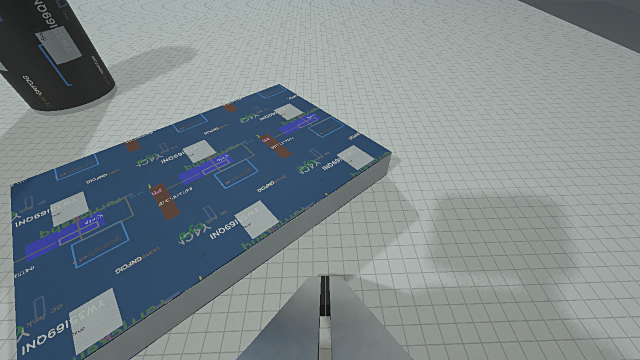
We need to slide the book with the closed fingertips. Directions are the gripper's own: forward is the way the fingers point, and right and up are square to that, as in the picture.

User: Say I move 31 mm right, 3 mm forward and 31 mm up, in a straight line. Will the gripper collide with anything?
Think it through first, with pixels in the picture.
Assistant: Path of the gripper's tip: (325, 280) to (388, 216)
Height above the table: 4 mm to 25 mm
Nothing is in the way.
Answer: No

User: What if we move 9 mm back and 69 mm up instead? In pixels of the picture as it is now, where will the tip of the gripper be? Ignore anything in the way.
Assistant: (325, 138)

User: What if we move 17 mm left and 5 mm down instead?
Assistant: (291, 290)

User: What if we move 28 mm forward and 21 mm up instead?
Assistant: (324, 225)
